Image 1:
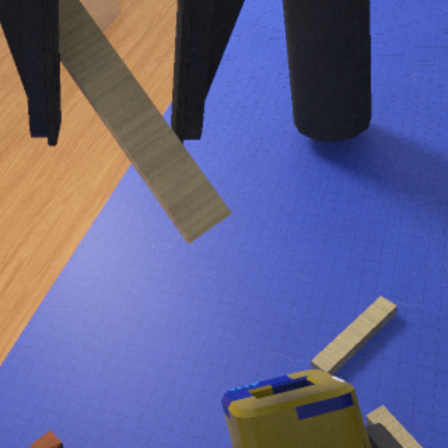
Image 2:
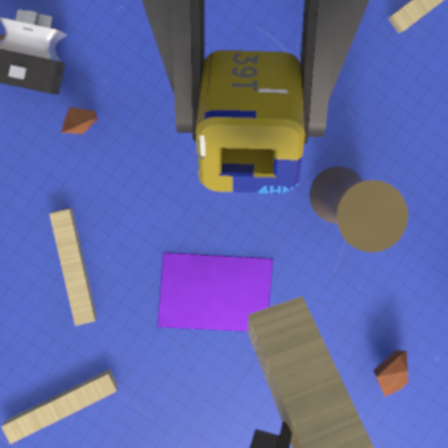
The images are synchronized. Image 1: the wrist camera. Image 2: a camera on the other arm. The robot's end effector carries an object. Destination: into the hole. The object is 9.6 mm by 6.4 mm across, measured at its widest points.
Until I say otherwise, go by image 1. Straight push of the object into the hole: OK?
No. Tilt the object's rear end 21° right and 4° away from the camera, pivoting on its tip. Shift the object 0.60 cm right and 0.27 cm toward the camera. Then slide it straight in.
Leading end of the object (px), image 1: [209, 229]
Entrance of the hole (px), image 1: [283, 386]
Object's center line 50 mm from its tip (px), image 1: [68, 29]
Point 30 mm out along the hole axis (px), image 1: [240, 223]
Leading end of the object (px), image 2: [274, 314]
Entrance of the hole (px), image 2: [247, 163]
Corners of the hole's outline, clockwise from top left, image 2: [220, 149], [275, 151], [273, 175], [220, 174]
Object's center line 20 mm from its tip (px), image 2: [325, 433]
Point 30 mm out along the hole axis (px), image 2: [243, 300]
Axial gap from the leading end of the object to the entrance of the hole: 3.03 cm
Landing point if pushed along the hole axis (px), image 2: [273, 175]
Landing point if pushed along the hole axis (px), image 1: [250, 390]
